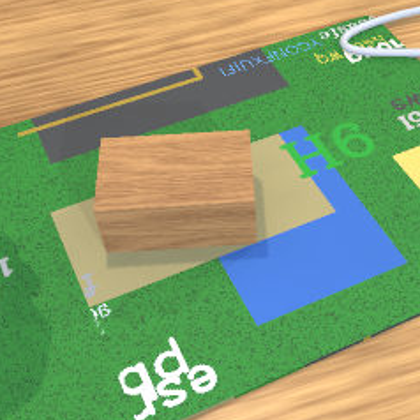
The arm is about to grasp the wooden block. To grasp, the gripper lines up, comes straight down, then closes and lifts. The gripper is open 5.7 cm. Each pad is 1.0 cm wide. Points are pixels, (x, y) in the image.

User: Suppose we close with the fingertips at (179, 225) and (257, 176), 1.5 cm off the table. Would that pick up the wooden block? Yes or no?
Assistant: No
